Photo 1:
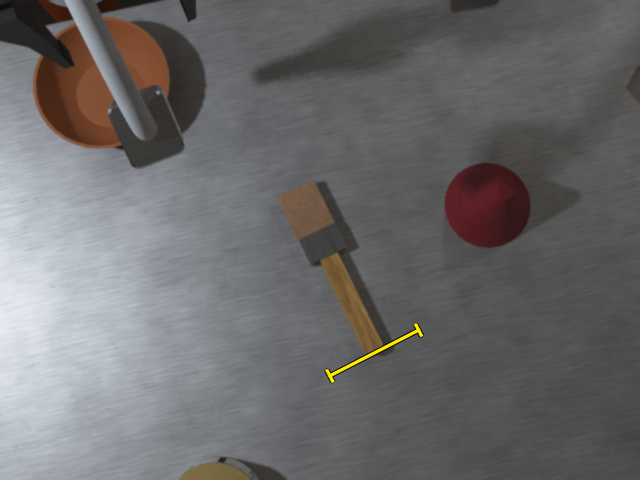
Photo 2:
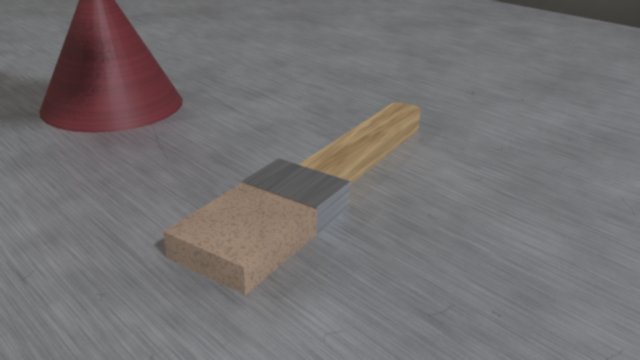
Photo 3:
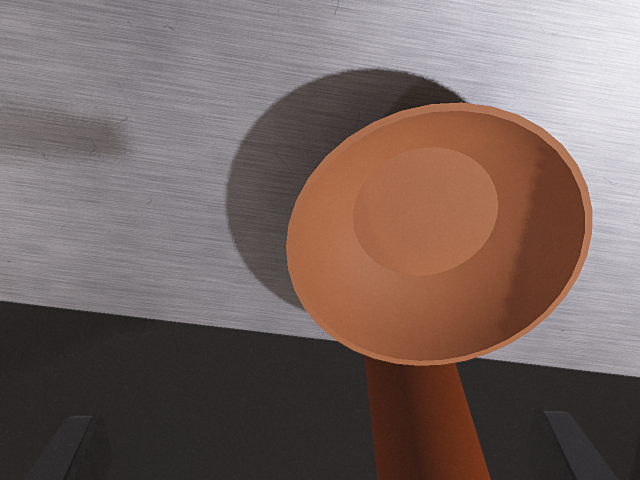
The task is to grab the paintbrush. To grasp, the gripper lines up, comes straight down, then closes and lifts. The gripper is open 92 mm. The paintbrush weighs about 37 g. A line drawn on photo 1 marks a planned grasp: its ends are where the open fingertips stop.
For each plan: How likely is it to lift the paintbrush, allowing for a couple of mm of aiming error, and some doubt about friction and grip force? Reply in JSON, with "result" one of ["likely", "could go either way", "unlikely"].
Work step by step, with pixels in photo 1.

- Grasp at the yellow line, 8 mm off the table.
Open fingertips: (329, 375) and (418, 330)
Way in: clear.
The fingers overlap it by 4 mm from their tips.
Width at the pads: 17 mm
Once gripped, the pads press on it head-on.
Weight: about 37 g
Center of mass: (329, 257), 95 mm horizontally from the middle of where it's gripped
The pads can hold that.
Answer: {"result": "likely"}
